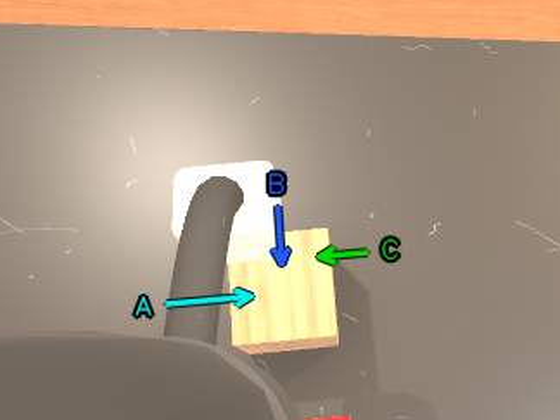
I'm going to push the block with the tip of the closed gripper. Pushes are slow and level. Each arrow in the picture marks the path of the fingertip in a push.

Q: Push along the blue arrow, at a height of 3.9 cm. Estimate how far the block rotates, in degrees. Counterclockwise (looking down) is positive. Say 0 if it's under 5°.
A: 0
